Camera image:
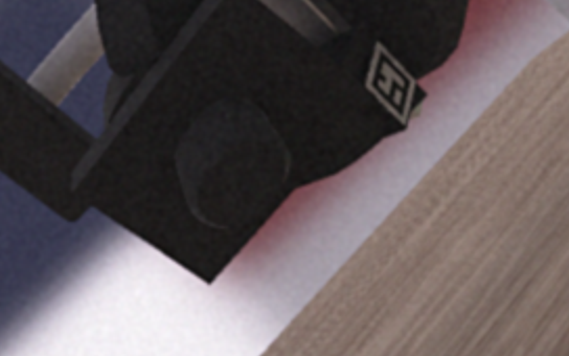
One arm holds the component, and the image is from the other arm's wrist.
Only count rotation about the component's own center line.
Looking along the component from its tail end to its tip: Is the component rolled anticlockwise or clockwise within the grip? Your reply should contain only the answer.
Clockwise

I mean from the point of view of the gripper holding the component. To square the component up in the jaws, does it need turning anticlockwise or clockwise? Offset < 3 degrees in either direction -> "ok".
Anticlockwise

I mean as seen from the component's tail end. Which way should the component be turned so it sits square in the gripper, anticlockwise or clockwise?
Anticlockwise
